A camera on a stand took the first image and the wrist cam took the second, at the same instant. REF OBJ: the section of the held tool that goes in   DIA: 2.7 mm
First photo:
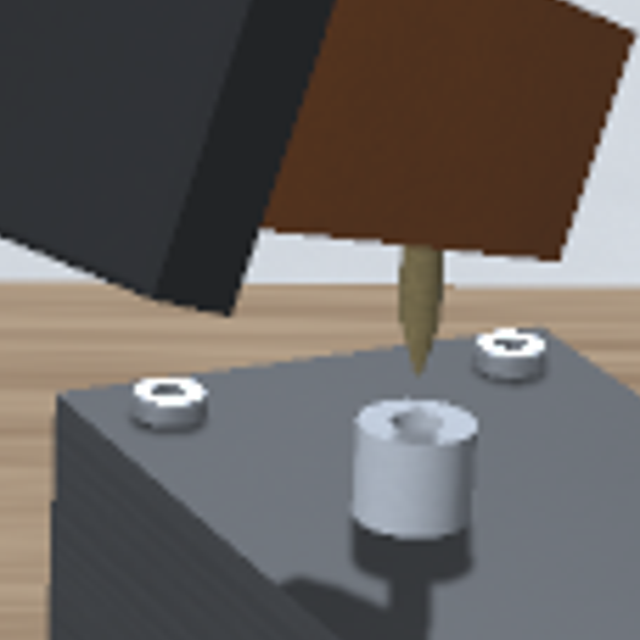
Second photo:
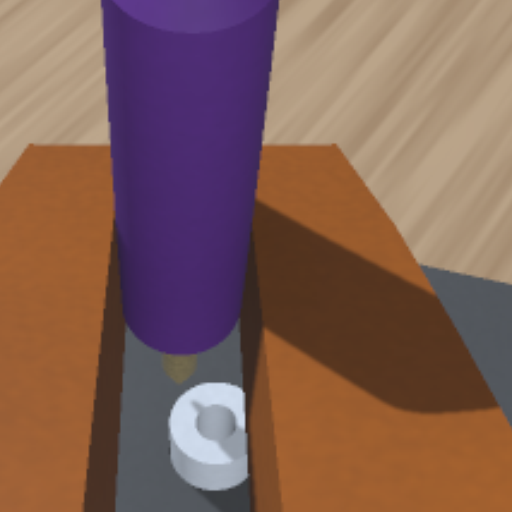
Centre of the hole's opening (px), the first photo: x=417, y=421
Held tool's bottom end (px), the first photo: x=418, y=375
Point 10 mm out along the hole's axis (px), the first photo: x=427, y=270
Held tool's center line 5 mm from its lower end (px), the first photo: x=420, y=302
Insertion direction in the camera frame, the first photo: [-0.08, 0.93, 0.37]
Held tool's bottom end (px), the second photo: x=179, y=382
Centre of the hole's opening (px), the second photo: x=216, y=422
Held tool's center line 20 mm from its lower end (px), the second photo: x=182, y=270
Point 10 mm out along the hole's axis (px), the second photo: x=219, y=369
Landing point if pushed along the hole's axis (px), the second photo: x=179, y=389
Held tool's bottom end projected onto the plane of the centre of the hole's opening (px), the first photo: x=417, y=396

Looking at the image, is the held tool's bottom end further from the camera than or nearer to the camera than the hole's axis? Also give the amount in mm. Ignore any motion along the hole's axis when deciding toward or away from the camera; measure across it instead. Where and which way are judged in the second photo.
2.9 mm further

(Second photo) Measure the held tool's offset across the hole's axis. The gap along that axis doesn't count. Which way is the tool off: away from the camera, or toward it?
away

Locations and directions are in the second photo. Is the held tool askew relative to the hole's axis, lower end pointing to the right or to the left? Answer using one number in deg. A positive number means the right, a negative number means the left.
-0.9

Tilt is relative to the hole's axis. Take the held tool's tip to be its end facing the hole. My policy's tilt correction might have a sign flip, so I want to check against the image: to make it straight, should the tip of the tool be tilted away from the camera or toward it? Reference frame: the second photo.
The tip should be tilted toward the camera.

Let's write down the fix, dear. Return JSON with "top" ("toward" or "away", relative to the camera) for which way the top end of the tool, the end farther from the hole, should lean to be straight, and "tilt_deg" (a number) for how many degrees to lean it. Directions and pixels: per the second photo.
{"top": "away", "tilt_deg": 3.5}
